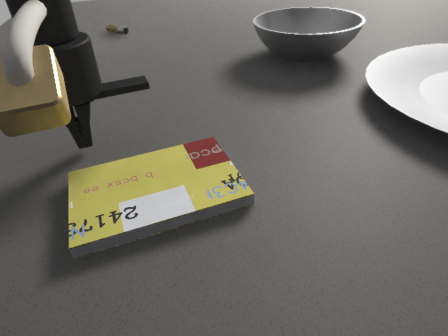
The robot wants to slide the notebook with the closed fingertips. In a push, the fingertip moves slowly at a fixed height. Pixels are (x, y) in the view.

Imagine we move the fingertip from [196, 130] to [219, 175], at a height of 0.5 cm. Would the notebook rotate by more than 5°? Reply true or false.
true
